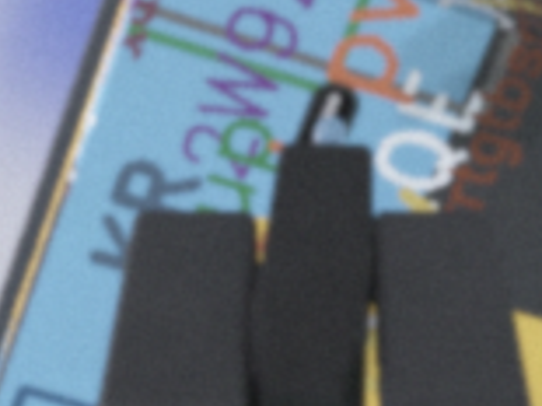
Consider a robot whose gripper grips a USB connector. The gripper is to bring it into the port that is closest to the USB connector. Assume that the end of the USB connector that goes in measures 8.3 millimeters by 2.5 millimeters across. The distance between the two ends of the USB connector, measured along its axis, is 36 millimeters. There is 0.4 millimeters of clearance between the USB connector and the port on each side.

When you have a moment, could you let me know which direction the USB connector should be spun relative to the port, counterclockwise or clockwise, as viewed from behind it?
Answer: Clockwise
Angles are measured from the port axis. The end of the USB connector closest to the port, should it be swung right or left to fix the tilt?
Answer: It should be swung left.
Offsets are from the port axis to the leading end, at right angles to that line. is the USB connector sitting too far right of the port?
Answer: yes
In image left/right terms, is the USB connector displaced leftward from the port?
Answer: No
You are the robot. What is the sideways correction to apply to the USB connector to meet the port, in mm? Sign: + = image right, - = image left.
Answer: -0.6 mm
